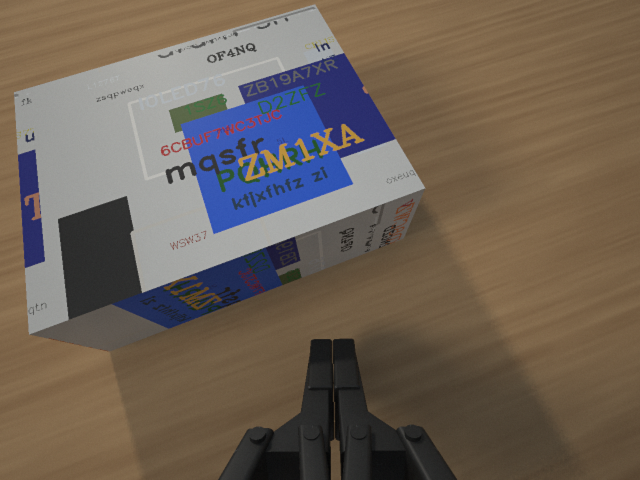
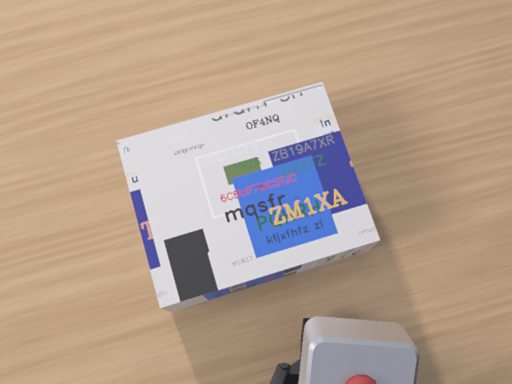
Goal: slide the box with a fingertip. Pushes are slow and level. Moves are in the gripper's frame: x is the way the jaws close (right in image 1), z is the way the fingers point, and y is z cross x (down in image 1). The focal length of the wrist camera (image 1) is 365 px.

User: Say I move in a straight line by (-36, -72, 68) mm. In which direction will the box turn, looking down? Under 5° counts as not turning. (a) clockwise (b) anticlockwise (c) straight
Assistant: b

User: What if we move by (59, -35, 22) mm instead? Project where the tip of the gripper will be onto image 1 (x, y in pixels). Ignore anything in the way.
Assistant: (467, 260)

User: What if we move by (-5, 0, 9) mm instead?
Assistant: (320, 350)

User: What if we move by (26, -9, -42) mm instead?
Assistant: (425, 429)

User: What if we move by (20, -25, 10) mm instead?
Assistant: (379, 295)
